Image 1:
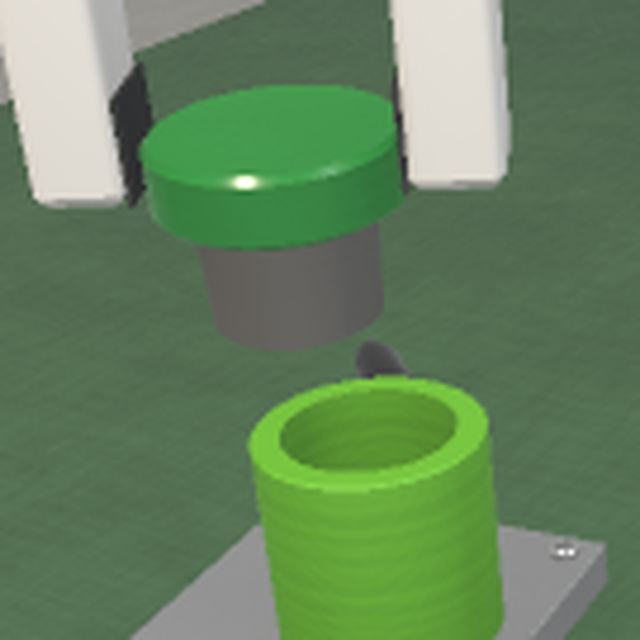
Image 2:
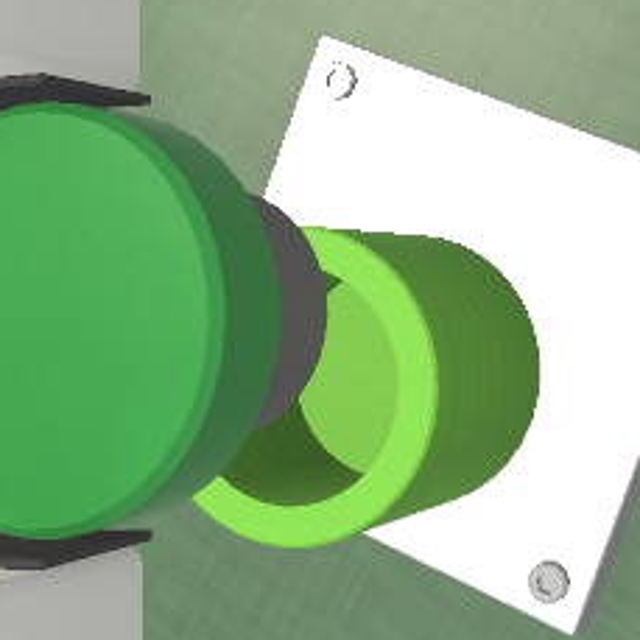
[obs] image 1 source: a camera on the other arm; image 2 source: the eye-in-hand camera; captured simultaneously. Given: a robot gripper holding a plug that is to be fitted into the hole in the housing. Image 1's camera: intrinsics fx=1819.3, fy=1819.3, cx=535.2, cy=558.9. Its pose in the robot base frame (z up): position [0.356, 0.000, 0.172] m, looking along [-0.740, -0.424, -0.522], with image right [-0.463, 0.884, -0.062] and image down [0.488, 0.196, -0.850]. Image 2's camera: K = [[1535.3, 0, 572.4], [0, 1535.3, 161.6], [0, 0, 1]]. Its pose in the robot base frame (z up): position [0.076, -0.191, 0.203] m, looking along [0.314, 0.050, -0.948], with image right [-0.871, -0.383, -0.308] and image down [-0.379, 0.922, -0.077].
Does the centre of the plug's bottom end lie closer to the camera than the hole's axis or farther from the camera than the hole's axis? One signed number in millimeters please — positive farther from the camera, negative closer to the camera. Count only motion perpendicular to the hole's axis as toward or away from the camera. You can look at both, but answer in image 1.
4

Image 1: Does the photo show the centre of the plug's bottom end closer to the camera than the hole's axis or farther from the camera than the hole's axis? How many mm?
4 mm farther

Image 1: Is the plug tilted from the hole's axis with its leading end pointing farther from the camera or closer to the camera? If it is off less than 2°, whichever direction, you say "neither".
Farther

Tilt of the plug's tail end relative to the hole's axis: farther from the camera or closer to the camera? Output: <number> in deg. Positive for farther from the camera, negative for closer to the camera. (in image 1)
-3

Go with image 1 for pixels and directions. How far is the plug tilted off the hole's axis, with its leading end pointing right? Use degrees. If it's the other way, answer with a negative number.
0

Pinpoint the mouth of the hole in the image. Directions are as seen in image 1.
(368, 429)

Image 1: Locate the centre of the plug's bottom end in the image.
(299, 310)

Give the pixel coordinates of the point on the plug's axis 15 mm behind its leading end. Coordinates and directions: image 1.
(285, 217)

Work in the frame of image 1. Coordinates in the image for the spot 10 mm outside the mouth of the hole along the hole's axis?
(361, 370)

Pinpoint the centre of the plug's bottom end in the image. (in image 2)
(218, 312)

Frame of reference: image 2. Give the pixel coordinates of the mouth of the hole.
(288, 385)

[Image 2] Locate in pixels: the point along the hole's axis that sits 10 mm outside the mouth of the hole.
(244, 390)

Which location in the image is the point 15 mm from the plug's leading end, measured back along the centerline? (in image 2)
(128, 315)

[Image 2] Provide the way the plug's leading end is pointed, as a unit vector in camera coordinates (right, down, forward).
[0.35, 0.07, 0.93]

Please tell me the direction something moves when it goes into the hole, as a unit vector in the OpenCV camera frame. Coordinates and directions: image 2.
[0.31, 0.08, 0.95]

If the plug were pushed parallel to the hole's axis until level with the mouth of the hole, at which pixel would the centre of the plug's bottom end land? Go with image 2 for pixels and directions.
(306, 309)

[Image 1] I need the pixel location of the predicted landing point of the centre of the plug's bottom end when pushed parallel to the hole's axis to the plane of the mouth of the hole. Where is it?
(315, 424)

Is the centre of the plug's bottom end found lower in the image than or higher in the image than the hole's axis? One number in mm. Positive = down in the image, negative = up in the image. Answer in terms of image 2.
-8

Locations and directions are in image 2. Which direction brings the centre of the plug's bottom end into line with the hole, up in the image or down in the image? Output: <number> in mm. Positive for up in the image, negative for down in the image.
-8
